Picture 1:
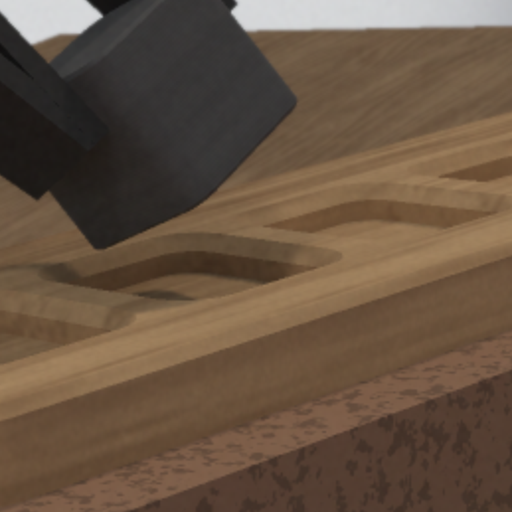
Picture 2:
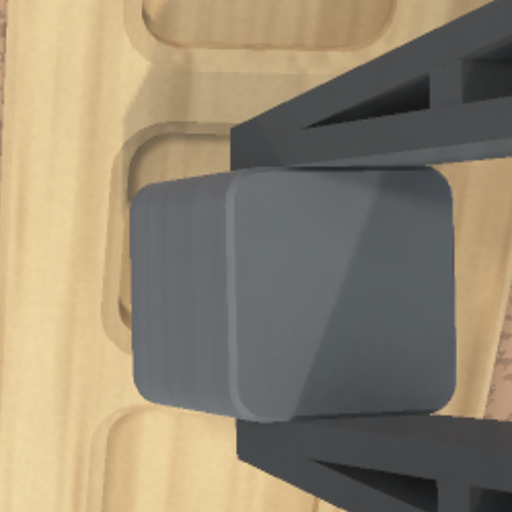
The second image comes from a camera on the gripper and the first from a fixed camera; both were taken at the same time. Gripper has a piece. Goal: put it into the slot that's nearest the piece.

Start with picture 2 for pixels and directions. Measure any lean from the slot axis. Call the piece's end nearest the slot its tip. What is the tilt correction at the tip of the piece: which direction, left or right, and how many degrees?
Right, 29°
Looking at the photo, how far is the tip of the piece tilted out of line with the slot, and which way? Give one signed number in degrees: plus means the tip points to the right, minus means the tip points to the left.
-29°
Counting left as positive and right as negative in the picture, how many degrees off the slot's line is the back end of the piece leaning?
-29°
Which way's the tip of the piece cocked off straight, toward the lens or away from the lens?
Away
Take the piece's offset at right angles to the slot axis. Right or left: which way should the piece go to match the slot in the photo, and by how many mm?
Right, 2.0 mm
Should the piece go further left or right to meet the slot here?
right
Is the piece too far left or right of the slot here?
left
